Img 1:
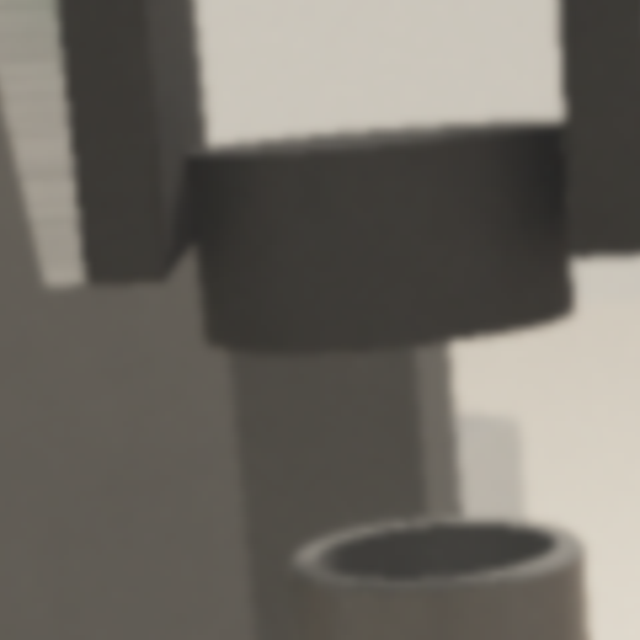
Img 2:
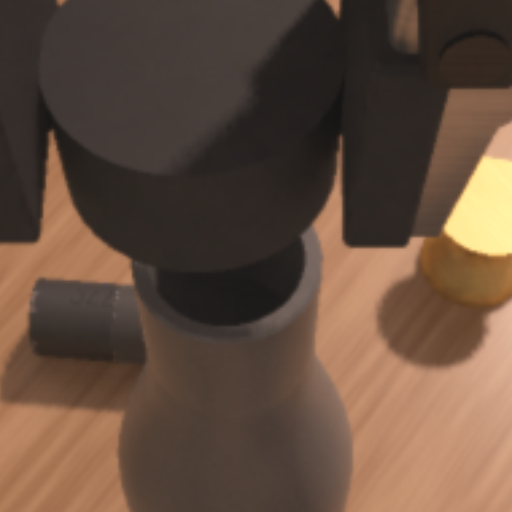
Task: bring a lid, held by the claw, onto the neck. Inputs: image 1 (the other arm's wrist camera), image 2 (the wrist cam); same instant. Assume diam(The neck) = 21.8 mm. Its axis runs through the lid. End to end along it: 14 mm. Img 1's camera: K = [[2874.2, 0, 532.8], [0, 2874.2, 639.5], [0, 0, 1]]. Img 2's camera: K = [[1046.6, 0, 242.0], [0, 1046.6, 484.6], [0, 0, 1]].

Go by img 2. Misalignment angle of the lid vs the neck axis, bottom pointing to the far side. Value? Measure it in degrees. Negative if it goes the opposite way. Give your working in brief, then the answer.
If it were straight, the lid would be seen about 39° from end-on
It's seen about 41° from end-on
Its upper end leans 41 - 39 = 2° to the far side, so its bottom points to the near side
Answer: -2
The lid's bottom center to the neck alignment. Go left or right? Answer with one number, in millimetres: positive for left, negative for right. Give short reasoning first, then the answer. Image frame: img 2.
Bottom at x=201, y=161, neck at x=226, y=257
Gap along the axis ≈ 16.6 mm
Pushed straight on, it lands at x=208, y=257
Its miss has a component of 18.3 px left
Scale that way ≈ 8.84 px/mm
Offset = 18.3 / 8.84 = 2.1 mm
Answer: -2.1
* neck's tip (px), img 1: x=436, y=550
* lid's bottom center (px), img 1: x=391, y=327
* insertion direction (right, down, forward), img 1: [0.06, 0.96, 0.26]
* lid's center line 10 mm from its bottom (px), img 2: x=194, y=84
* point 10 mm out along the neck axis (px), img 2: x=224, y=202
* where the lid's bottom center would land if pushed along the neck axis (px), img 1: x=408, y=552
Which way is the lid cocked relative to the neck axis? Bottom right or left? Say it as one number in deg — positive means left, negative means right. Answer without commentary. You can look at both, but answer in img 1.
-1
